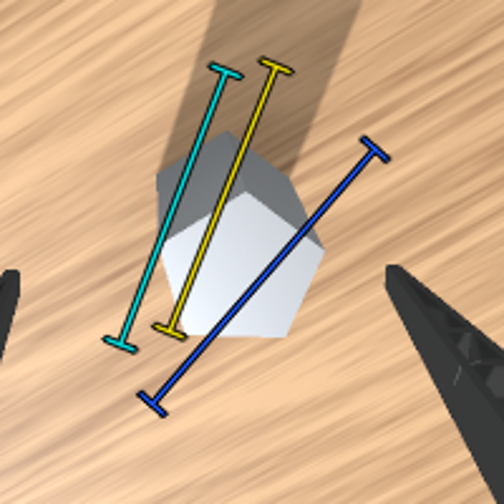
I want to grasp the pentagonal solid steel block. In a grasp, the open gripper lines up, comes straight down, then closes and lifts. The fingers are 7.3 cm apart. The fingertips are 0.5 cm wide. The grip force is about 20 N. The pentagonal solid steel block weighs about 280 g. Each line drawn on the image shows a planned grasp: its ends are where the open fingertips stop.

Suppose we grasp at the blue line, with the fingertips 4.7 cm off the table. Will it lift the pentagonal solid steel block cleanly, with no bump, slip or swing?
No.
